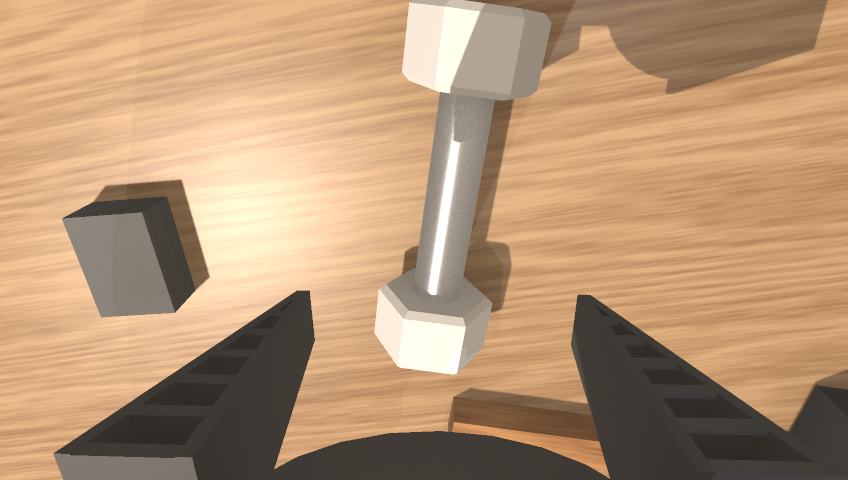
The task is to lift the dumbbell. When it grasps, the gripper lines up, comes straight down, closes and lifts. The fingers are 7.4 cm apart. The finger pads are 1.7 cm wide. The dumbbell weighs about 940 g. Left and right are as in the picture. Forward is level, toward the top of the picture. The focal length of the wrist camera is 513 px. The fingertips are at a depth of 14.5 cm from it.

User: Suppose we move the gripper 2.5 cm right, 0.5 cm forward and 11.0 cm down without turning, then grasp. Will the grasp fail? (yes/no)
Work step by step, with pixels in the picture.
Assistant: Open fingertips: (417, 183) and (574, 184)
Their height above the table: 2.0 cm
Way in: clear.
The fingers overlap it by 1.8 cm from their tips.
Width at the pads: 2.4 cm
Once gripped, the pads press on it head-on.
Weight: about 940 g
Center of mass: (451, 198), 0.6 cm horizontally from the middle of where it's gripped
The pads can hold that.
Answer: no
